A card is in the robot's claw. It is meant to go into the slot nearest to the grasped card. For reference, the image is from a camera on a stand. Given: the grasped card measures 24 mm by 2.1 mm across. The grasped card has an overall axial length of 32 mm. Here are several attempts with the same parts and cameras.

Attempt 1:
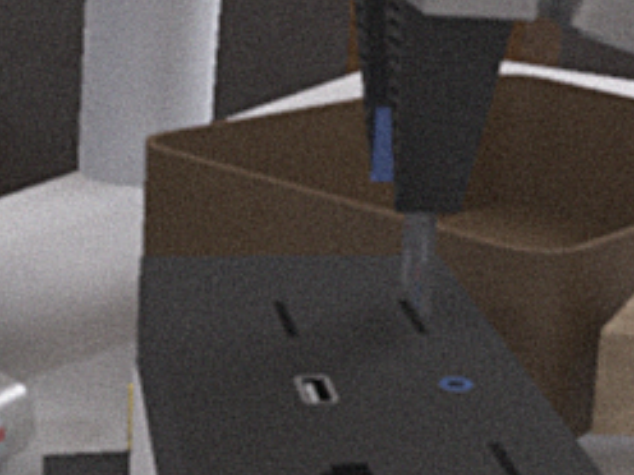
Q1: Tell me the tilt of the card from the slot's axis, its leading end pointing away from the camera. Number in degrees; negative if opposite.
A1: 0
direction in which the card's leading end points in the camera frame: [-0.11, 0.96, 0.24]

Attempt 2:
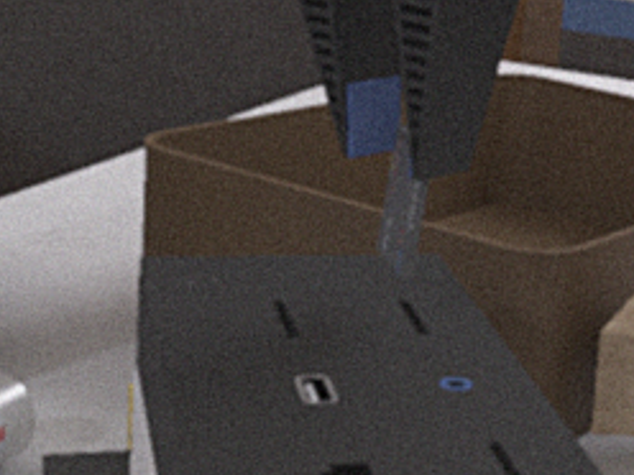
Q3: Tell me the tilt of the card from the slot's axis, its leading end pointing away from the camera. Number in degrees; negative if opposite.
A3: -1
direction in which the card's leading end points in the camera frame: [-0.20, 0.96, 0.21]

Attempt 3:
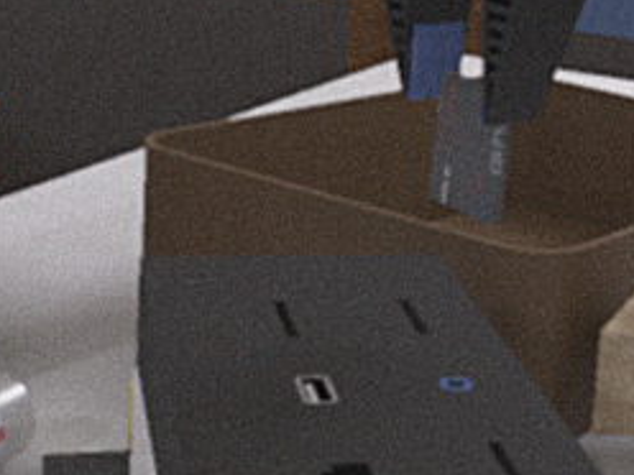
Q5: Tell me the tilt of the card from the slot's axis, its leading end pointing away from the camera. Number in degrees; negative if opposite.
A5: 2
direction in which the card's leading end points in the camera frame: [-0.14, 0.95, 0.26]

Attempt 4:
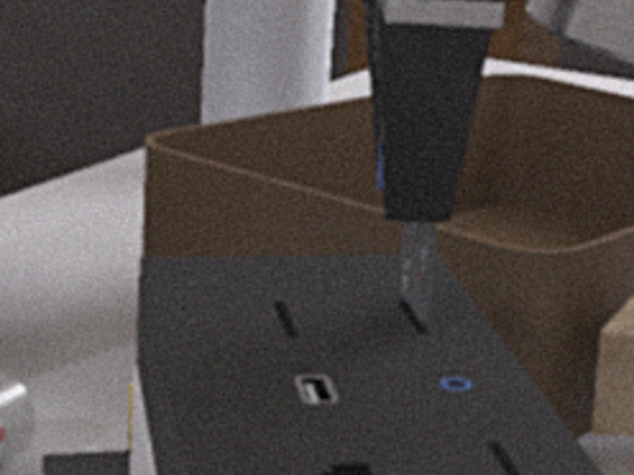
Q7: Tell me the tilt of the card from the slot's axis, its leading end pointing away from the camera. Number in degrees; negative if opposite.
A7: -1
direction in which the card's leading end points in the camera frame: [-0.10, 0.97, 0.23]

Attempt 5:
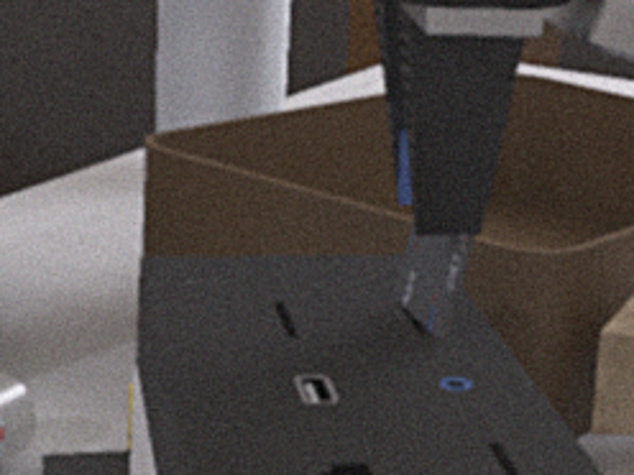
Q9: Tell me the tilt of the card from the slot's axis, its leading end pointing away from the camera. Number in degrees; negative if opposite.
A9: 2
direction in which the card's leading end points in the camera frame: [-0.28, 0.93, 0.24]

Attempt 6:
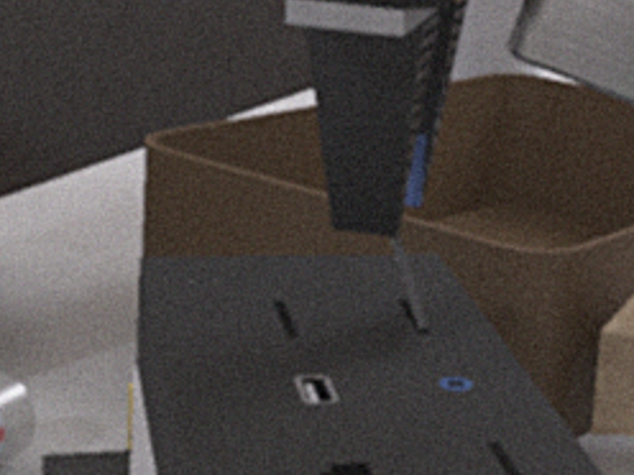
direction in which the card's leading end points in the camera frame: [0.24, 0.94, 0.25]

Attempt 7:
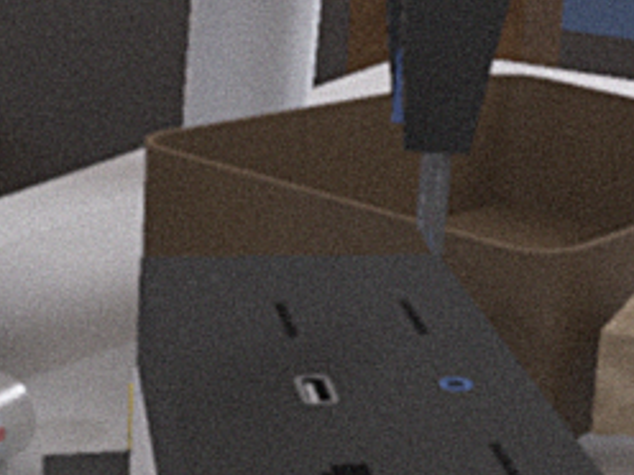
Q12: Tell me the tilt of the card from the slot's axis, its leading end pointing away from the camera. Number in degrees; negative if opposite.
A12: 2
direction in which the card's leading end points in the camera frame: [-0.12, 0.96, 0.27]

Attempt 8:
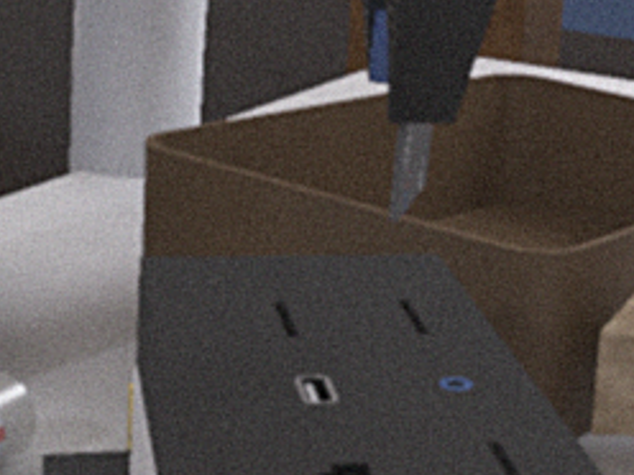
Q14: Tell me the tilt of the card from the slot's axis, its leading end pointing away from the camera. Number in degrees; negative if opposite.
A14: 9
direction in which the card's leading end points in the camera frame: [-0.16, 0.91, 0.37]
